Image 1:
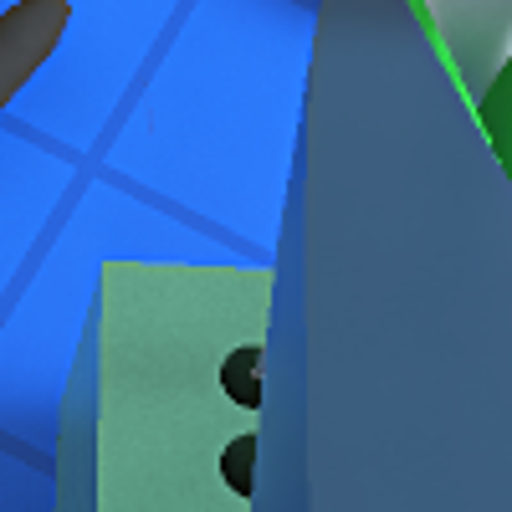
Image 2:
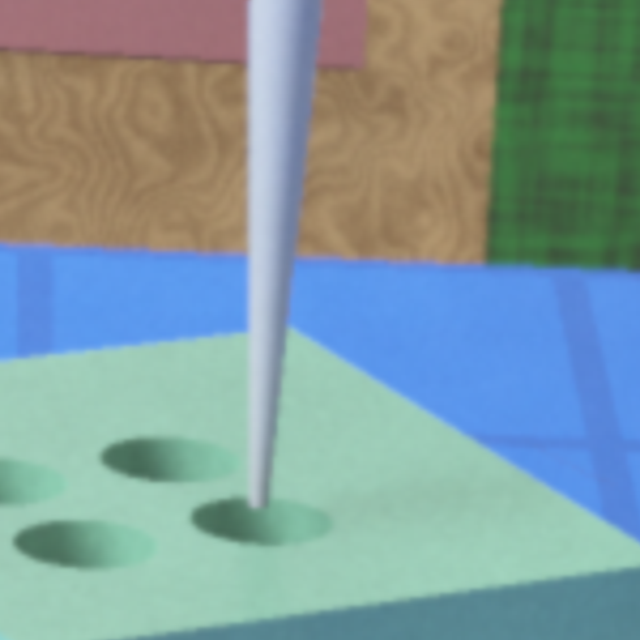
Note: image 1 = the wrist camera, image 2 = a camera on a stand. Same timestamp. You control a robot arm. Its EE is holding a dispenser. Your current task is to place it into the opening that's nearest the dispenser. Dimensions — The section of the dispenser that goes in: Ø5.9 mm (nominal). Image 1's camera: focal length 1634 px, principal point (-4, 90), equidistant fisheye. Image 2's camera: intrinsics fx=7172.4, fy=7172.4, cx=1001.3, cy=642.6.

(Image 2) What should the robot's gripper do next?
It's lined up and straight, so guide it straight in.
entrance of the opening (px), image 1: (253, 376)
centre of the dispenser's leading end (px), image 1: (256, 374)
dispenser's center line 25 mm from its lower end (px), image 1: (301, 304)
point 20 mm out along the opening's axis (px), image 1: (287, 322)
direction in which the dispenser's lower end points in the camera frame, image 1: [-0.05, 0.46, 0.88]
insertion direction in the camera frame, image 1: [-0.05, 0.46, 0.88]
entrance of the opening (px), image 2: (261, 520)
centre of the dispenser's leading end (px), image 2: (258, 504)
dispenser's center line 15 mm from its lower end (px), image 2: (272, 258)
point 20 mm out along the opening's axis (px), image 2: (279, 191)
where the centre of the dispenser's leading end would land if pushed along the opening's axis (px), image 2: (257, 521)
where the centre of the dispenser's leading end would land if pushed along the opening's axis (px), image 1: (255, 377)
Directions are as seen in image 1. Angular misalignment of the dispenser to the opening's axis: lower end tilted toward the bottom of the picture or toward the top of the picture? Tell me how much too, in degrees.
0°
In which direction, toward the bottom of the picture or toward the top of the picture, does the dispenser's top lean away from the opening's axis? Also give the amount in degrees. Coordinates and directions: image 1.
0°
